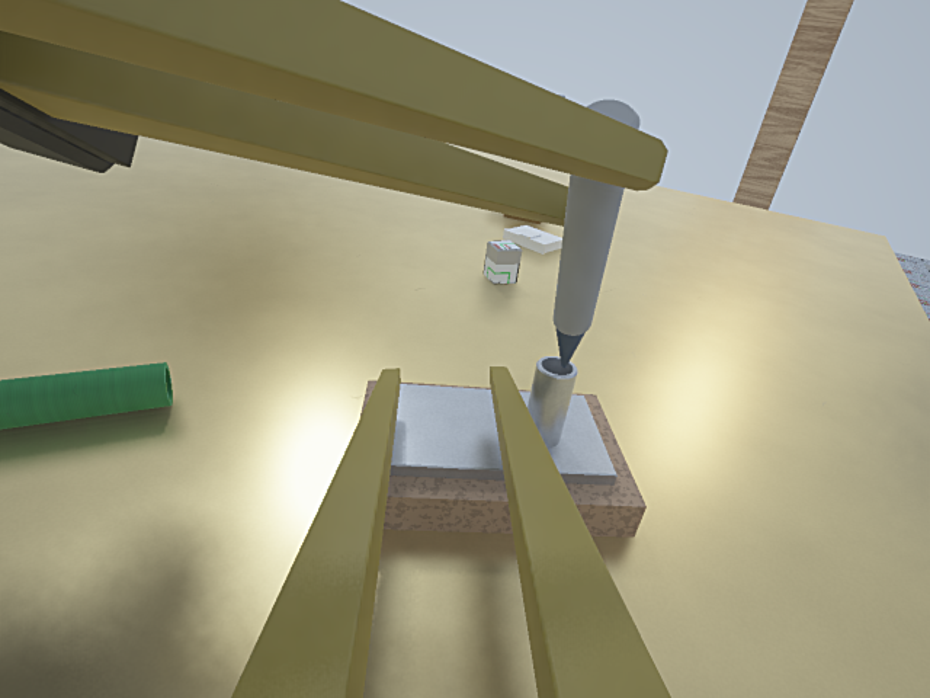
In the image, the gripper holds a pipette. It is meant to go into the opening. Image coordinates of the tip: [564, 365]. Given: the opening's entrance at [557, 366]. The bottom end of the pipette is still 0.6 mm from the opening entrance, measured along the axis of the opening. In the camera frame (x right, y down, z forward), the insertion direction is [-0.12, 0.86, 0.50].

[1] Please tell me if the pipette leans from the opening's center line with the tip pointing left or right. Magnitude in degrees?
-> 1.9 degrees right

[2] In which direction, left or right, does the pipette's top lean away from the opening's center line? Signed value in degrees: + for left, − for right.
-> +1.9

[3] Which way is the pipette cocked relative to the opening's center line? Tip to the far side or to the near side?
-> far side

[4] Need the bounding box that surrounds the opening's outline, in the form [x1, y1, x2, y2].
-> [541, 357, 573, 375]

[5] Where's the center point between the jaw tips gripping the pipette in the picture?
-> [621, 196]

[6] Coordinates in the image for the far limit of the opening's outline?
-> [559, 358]

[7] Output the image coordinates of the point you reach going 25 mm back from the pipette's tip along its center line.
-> [573, 315]

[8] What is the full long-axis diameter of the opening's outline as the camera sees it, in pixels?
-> 33

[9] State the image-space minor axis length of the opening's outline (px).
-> 16

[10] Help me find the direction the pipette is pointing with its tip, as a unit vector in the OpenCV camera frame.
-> [0.06, 0.51, 0.86]

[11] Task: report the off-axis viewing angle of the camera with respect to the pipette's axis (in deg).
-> 29.3

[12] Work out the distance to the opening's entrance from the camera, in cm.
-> 14.5 cm

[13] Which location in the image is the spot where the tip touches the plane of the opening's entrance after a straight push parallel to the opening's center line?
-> [563, 366]
